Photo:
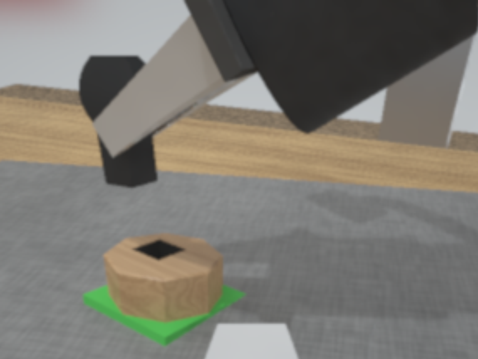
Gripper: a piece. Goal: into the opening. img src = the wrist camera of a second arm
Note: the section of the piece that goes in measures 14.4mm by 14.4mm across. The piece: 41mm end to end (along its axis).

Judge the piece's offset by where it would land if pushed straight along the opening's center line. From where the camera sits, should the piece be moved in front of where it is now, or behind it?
in front

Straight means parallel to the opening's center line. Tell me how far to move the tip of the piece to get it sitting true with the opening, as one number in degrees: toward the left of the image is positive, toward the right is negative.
3°

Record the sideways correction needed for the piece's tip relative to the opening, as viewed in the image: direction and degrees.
Left, 3°

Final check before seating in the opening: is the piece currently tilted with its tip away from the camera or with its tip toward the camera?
It is tilted with its tip 4° toward the camera.

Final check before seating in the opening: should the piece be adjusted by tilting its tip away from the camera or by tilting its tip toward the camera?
It should be adjusted by tilting its tip 4° away from the camera.

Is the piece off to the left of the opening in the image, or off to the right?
It's off to the left.

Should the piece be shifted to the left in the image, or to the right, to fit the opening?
It should be shifted to the right.

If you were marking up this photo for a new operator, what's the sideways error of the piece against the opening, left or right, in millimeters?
Left, 8.7 mm
